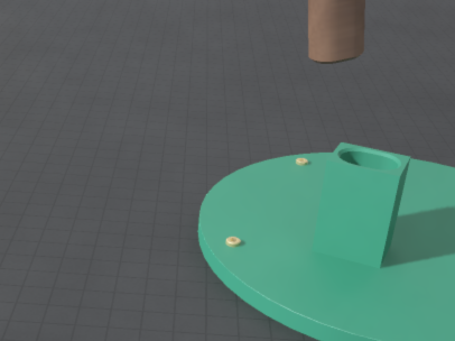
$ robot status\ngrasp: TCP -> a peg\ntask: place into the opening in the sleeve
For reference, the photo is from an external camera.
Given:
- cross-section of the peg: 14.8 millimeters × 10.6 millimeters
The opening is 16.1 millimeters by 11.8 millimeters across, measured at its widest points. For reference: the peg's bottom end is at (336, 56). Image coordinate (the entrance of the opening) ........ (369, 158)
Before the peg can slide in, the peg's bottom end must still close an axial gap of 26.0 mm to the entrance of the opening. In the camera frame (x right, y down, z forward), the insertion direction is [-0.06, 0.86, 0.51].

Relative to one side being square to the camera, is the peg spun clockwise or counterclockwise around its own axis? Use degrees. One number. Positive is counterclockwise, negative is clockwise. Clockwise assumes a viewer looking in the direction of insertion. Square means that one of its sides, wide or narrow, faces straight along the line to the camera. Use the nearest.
28
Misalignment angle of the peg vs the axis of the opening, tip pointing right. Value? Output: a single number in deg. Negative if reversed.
8
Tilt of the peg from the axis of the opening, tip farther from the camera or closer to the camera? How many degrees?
farther, 5 degrees
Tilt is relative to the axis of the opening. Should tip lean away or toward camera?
toward
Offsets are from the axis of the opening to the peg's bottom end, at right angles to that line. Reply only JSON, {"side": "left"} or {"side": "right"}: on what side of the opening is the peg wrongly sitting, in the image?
{"side": "left"}
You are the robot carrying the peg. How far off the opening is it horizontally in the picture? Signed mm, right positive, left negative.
-13 mm
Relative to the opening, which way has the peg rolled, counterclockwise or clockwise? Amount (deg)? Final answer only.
counterclockwise, 42 degrees
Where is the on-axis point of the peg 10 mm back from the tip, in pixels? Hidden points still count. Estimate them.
(336, 19)
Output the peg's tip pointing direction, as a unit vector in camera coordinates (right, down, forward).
[0.10, 0.83, 0.55]
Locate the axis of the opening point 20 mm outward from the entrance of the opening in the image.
(383, 88)
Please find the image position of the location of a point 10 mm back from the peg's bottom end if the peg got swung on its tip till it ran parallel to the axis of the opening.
(342, 18)
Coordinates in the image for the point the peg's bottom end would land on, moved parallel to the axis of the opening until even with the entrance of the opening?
(321, 148)
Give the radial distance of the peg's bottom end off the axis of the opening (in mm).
14 mm
